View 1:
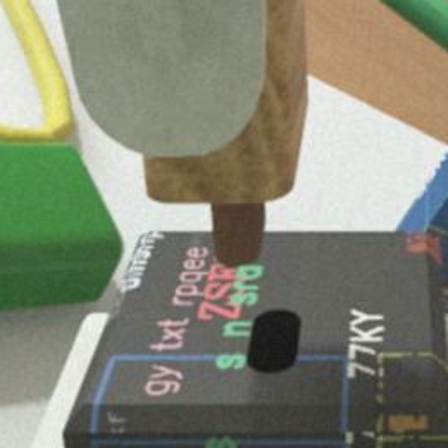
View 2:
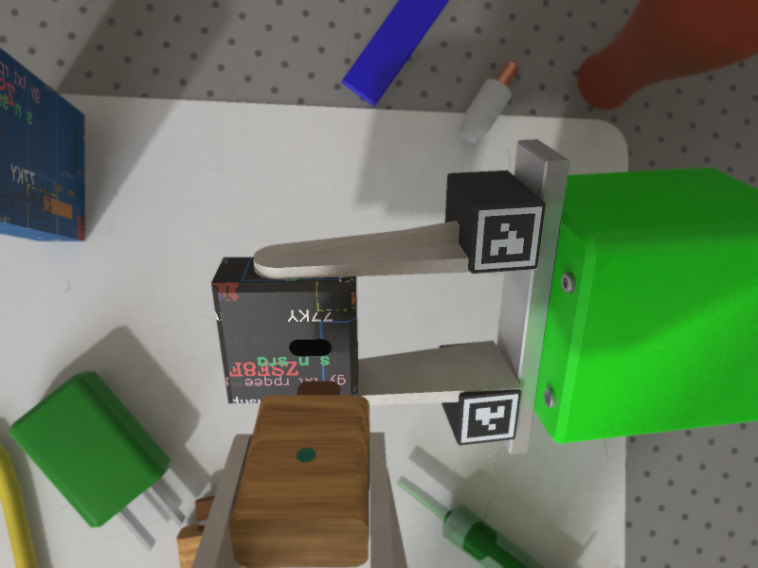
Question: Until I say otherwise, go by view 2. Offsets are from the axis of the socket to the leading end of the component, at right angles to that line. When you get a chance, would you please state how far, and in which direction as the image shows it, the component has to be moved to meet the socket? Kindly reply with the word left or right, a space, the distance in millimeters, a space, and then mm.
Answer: left 3.2 mm
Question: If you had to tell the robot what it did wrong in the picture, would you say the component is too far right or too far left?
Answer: I'd say it's too far right.
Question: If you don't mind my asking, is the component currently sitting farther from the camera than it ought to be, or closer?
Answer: farther
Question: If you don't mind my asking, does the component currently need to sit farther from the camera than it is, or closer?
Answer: closer
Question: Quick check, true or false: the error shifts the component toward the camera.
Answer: False
